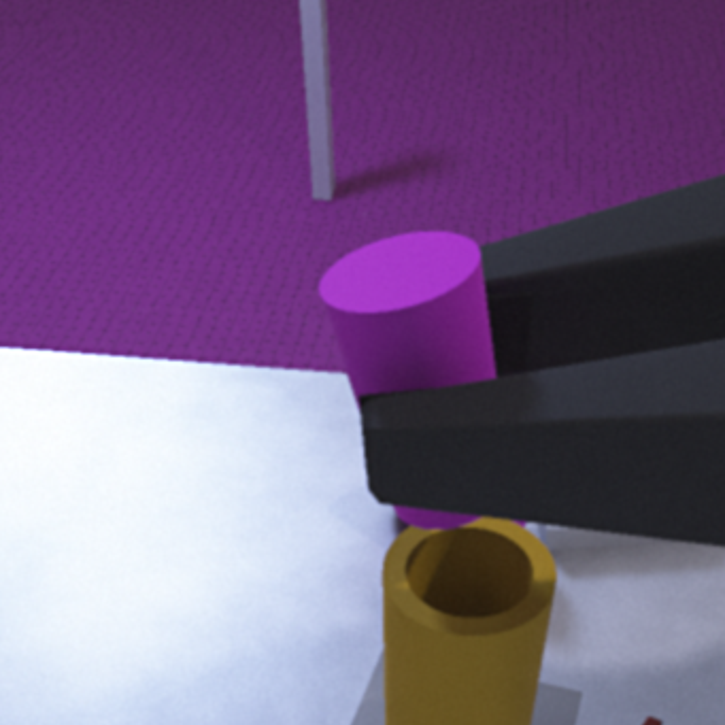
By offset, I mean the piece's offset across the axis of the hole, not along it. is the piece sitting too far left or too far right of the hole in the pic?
too far left

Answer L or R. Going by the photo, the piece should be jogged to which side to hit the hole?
R

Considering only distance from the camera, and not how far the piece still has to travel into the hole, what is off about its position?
It is too far from the camera

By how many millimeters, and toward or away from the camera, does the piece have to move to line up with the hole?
7.0 mm toward the camera.

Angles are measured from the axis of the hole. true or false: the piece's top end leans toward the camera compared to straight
false

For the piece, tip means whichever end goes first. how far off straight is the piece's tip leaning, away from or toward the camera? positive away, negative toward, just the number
-3°

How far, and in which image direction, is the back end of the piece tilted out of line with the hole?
13° to the left

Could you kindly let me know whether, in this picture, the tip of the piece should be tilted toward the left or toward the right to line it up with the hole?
The tip should be tilted toward the left.

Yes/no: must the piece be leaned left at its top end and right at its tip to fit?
no
